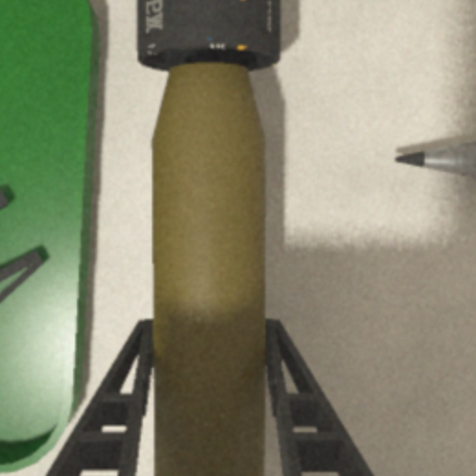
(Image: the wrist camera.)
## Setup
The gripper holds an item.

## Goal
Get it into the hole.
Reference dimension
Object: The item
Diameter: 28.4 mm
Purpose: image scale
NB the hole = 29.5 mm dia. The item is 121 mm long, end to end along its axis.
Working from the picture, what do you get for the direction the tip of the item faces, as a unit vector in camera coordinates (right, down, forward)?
[0.00, -1.00, -0.06]

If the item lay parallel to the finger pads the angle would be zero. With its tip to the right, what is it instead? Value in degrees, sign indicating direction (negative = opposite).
0

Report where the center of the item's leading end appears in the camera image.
(208, 70)

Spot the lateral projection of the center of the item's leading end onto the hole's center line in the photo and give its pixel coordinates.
(208, 70)

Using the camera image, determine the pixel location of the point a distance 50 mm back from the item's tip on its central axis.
(209, 271)

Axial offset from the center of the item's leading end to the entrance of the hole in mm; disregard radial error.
2 mm

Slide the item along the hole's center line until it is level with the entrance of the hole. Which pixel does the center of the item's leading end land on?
(208, 62)

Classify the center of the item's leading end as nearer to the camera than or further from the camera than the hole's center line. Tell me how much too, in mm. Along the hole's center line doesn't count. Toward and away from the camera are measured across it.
Can't tell exactly from this view: probably between 7 mm nearer and 4 mm further. I'd look again from closer, or from another side.

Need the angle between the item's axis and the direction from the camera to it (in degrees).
80°
